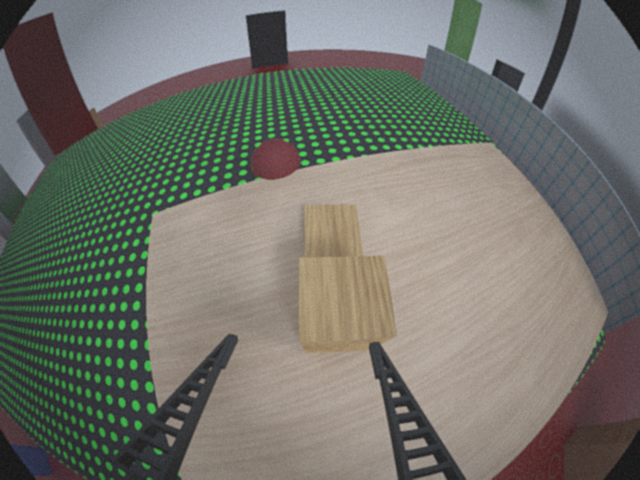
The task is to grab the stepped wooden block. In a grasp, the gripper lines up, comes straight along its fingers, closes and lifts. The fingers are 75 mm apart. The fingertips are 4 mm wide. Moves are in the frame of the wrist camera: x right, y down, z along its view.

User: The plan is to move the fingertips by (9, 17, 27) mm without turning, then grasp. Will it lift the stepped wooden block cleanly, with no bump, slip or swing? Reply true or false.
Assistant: false
